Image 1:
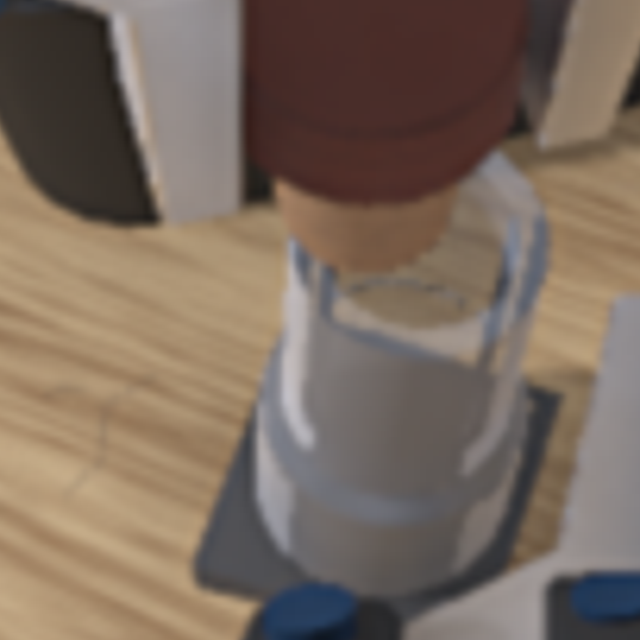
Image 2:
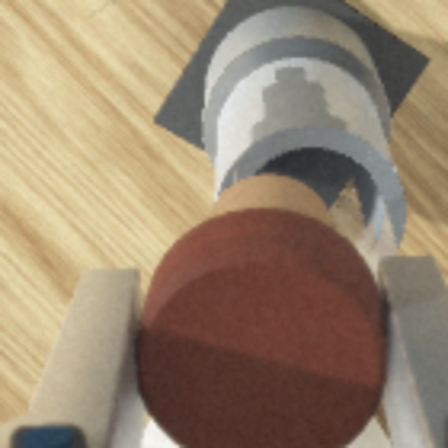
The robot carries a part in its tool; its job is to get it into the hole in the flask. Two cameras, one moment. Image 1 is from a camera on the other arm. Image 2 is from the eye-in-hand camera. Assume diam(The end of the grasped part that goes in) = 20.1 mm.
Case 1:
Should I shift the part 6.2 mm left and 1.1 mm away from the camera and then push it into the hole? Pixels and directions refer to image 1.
No. That move goes the wrong way. Swing the part's back end 2 deg right, pivoting on its tip. Shift the part 6.2 mm right and 1.1 mm away from the camera. Then guide it straight in.
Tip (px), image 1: (367, 195)
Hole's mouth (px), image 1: (421, 239)
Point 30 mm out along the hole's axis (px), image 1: (445, 94)
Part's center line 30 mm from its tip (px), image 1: (369, 45)
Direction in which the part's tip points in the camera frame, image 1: [-0.17, 0.40, 0.90]
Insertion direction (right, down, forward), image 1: [-0.21, 0.42, 0.88]
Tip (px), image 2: (269, 235)
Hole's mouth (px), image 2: (310, 217)
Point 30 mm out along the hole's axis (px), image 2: (323, 304)
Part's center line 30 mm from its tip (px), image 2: (262, 335)
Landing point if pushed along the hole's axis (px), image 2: (267, 209)
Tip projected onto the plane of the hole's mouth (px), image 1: (362, 240)
